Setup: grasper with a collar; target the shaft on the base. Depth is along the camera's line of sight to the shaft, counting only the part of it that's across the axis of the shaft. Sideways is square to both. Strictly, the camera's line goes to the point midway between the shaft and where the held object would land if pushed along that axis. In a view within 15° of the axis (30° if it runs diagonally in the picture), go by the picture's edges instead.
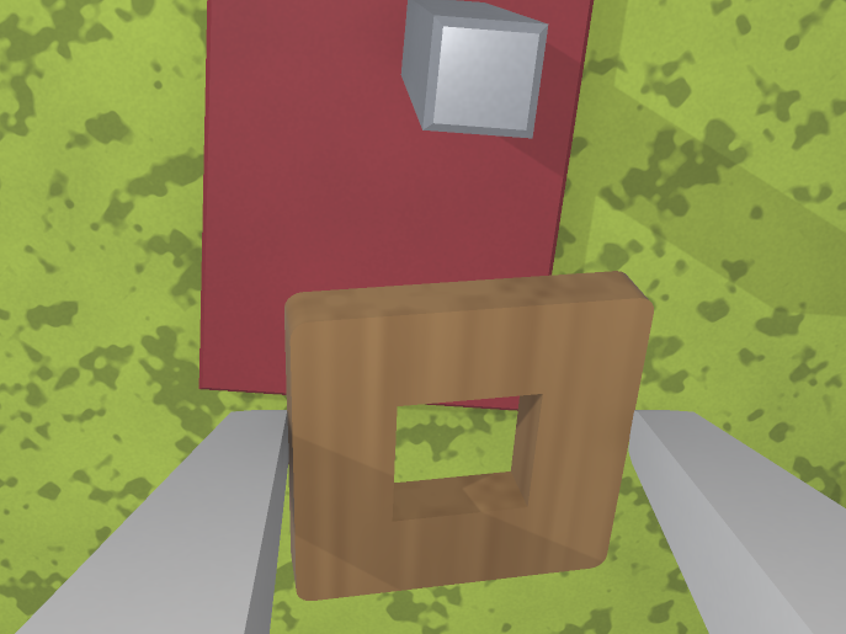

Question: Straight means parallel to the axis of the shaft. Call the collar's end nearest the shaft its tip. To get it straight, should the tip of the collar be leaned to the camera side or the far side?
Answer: Lean it 12° to the far side.
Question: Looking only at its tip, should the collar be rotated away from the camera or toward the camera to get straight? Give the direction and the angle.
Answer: Away from the camera, 12°
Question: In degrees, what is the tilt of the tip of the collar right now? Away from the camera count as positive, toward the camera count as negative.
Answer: -12°
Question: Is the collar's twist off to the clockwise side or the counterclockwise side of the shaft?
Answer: counterclockwise
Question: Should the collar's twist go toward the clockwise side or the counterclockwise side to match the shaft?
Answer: clockwise
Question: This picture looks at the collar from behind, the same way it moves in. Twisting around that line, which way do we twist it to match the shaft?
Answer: Clockwise.
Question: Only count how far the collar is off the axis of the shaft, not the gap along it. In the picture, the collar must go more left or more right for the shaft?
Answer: More right
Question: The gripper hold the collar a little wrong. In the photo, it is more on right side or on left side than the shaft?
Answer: Left side
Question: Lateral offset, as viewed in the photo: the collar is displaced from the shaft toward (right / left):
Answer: Left
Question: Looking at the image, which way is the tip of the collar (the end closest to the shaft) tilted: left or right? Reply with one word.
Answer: left
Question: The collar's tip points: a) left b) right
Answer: a
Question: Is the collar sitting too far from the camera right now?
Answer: Yes
